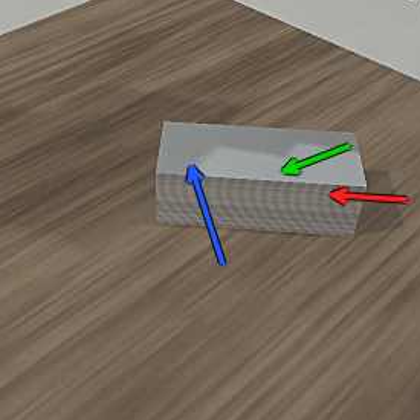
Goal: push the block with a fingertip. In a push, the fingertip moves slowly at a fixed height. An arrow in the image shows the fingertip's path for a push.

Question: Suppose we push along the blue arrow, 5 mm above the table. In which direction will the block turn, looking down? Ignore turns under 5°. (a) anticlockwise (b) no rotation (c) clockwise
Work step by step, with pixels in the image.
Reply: The push goes from [222, 262] to [191, 167].
In the image, it goes mostly up.
The center of mass is at [255, 177]. Projected to the push's height, it's at [253, 193].
The push's line passes left of the center of mass.
Pushing up, left of the center of mass, turns it clockwise.
Answer: c
